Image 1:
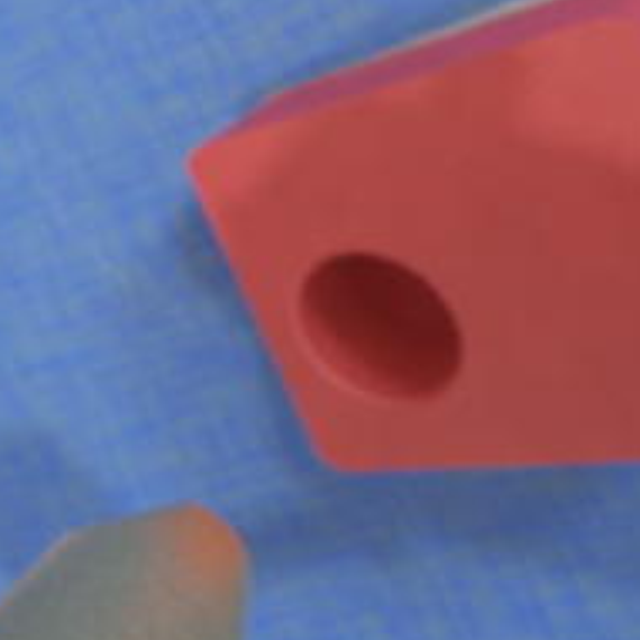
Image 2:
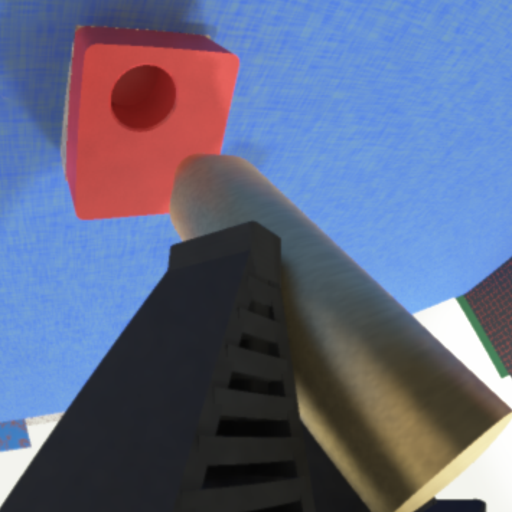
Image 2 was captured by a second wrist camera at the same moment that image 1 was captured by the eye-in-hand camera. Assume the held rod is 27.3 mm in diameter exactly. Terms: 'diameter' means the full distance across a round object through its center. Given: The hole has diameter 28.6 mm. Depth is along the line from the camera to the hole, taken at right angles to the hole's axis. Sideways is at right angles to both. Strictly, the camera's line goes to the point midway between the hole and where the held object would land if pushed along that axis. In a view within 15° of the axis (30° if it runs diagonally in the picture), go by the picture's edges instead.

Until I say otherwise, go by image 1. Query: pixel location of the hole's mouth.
(372, 329)
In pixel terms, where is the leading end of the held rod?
(205, 548)
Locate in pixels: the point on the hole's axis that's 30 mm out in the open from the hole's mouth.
(303, 412)
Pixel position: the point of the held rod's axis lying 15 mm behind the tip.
(144, 619)
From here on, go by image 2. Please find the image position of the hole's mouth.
(144, 98)
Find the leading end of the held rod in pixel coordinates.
(195, 174)
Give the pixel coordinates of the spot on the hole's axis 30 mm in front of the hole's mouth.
(165, 126)
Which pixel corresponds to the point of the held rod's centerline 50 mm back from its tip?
(280, 277)
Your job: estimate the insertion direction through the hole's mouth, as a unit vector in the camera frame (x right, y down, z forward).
[-0.51, -0.51, 0.70]
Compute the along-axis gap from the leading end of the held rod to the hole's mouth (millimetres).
65 mm
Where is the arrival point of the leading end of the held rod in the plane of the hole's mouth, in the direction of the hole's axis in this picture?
(141, 99)
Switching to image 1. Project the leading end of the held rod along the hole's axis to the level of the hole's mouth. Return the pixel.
(378, 334)
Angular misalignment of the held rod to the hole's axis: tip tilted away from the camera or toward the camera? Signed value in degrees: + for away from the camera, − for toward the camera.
-2.2
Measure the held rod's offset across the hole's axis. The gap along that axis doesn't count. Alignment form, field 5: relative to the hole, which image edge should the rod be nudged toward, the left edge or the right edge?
Left edge
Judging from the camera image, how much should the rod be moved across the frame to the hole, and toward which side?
1 mm toward the left
